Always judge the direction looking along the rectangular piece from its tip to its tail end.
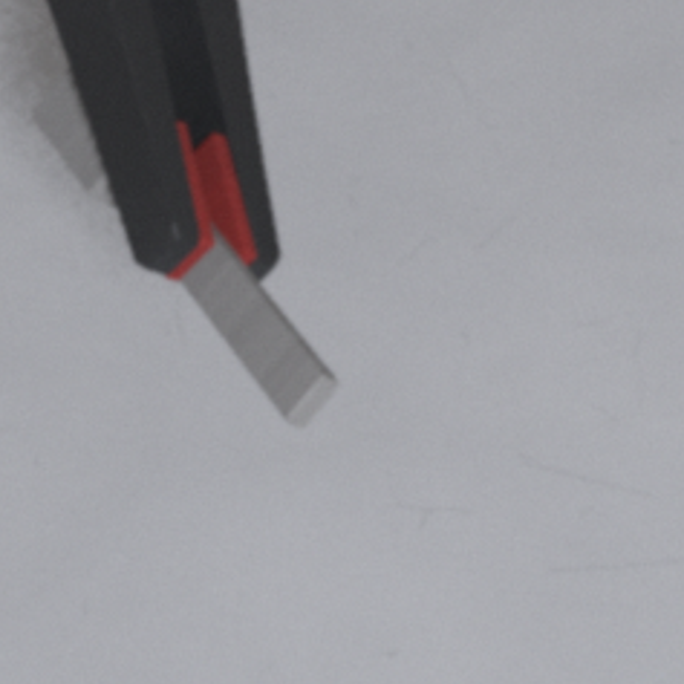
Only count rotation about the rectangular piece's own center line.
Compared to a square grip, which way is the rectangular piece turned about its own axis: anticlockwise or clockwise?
clockwise
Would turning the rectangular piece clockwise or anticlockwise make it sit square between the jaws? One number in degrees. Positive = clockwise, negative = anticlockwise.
-12
